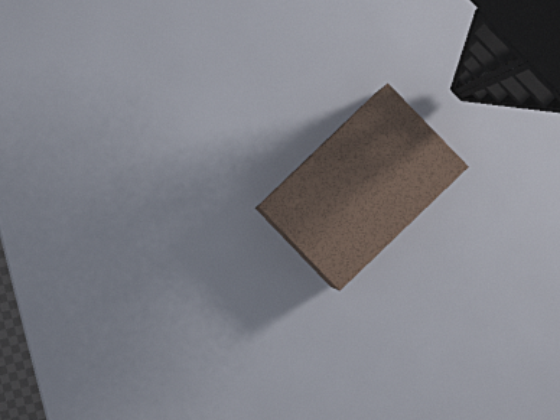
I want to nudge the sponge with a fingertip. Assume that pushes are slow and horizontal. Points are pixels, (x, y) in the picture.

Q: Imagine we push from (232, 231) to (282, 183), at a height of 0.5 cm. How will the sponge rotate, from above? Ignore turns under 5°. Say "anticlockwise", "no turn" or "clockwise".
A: clockwise
